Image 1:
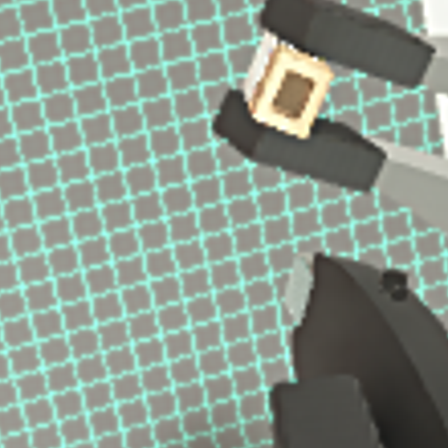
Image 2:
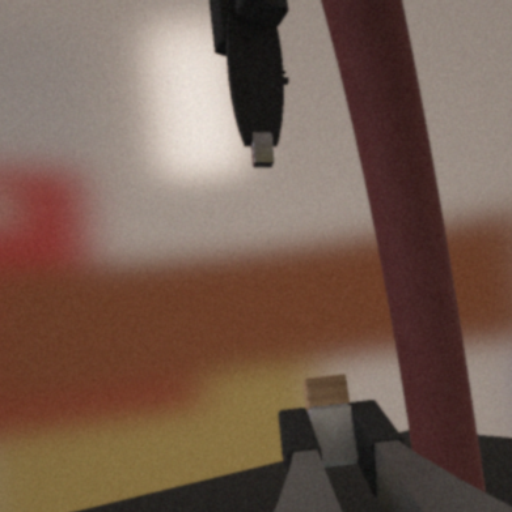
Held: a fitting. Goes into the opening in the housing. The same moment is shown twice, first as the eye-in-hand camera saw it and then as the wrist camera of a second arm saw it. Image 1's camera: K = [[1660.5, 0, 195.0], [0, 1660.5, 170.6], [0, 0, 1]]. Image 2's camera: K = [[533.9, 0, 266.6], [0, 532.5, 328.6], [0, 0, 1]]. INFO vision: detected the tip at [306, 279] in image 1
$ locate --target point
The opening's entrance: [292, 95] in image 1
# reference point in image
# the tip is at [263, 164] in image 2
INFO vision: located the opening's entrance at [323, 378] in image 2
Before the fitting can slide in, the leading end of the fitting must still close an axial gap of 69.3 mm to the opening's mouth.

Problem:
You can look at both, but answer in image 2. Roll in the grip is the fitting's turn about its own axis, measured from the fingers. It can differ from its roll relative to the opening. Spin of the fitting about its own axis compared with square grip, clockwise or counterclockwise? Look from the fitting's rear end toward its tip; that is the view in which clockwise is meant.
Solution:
clockwise
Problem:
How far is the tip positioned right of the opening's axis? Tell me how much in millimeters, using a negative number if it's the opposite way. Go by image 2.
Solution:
-9.3
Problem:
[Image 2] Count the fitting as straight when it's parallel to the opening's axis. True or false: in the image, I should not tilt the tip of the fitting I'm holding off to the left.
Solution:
True
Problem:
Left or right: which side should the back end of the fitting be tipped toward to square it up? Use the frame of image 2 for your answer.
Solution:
Left
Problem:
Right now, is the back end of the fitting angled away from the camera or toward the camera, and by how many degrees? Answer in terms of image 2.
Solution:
Toward the camera, 6 degrees
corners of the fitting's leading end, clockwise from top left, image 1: [295, 250], [331, 257], [316, 308], [281, 301]
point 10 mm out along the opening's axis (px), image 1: [299, 108]
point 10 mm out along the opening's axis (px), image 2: [318, 343]
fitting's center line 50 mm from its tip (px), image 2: [250, 20]
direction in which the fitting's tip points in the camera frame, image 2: [0.08, 0.99, -0.14]
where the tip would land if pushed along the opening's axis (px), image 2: [290, 382]
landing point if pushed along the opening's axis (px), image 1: [260, 144]
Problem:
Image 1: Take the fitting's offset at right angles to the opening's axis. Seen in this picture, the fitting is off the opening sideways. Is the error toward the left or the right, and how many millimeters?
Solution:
Toward the left, 5.0 mm
